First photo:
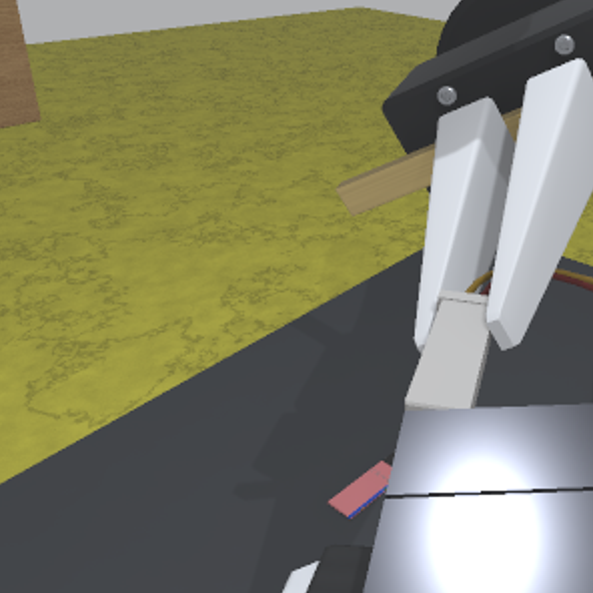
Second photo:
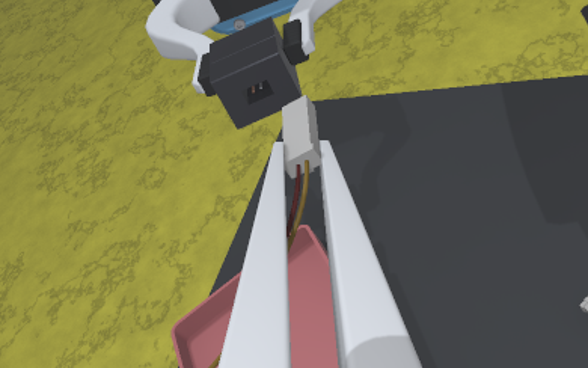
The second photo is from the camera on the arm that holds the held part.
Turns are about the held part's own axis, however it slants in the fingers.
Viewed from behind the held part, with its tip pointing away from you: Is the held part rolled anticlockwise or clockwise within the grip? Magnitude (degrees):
Anticlockwise, 31.2°
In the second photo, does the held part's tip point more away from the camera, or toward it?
Away
